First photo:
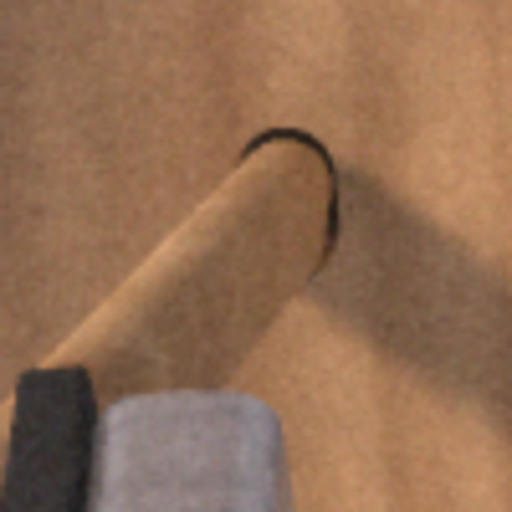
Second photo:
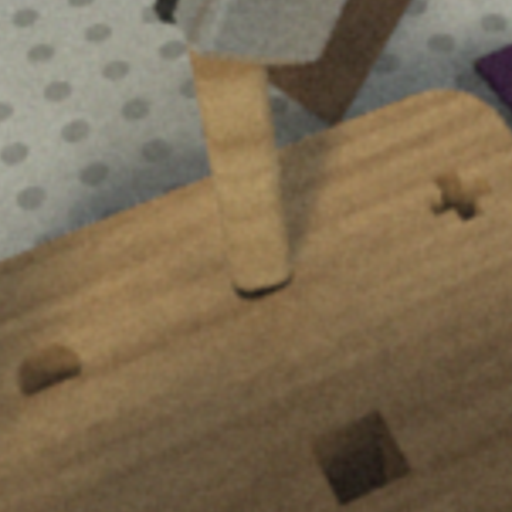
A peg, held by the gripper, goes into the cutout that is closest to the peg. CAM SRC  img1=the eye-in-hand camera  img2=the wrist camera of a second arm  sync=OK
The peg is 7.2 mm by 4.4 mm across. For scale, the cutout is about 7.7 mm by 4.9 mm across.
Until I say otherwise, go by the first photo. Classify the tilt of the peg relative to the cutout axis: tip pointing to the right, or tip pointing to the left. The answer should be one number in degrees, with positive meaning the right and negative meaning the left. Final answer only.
5
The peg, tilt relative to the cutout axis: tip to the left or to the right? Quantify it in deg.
right, 5 degrees
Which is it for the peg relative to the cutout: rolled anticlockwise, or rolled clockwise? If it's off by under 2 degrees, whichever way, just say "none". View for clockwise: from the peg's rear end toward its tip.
clockwise
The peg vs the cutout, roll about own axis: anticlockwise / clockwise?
clockwise
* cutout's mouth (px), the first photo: [287, 204]
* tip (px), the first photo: [283, 211]
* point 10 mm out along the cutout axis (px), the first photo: [265, 251]
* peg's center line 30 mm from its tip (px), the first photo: [133, 384]
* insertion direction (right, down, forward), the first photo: [0.00, -0.05, 1.00]
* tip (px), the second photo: [261, 272]
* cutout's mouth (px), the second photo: [262, 279]
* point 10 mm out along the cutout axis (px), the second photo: [252, 228]
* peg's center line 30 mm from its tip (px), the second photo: [237, 119]
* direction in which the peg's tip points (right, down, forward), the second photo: [0.00, 0.60, 0.80]
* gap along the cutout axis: 1.5 mm
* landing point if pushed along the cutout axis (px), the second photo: [263, 279]
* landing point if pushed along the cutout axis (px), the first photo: [286, 205]
